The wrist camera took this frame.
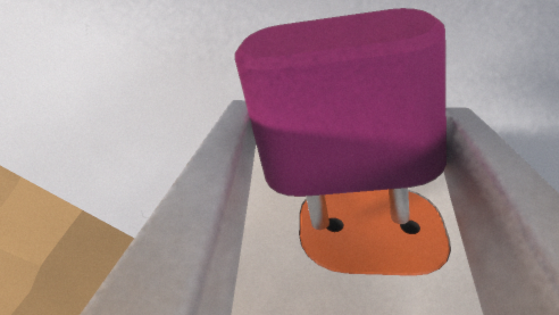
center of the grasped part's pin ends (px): (360, 221)
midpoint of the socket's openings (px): (371, 225)
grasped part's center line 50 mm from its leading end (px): (335, 33)
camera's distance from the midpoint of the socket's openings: 12.9 cm
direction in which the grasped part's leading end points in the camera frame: [0.18, 0.85, 0.49]
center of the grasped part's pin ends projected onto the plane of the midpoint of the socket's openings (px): (358, 237)
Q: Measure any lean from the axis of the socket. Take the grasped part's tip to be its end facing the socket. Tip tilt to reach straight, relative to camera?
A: 3° toward the camera.
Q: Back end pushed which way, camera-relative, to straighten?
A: Away from the camera.
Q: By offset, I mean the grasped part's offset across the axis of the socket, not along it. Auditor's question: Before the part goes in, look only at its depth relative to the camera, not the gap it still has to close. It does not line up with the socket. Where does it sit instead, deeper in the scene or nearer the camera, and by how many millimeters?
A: Nearer the camera, 4.6 mm
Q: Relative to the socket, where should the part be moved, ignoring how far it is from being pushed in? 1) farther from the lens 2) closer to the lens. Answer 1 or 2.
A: 1
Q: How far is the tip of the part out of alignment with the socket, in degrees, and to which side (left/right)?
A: 9 degrees, right
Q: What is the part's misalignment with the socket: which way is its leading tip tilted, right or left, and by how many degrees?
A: Right, 9 degrees
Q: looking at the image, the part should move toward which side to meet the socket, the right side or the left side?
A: the right side
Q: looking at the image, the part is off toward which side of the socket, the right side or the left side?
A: the left side
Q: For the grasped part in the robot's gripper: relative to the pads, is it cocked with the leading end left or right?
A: right
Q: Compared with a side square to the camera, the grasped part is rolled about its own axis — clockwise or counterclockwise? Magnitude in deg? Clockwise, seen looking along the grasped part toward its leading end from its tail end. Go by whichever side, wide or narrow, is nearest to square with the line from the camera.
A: clockwise, 1°
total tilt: 9°
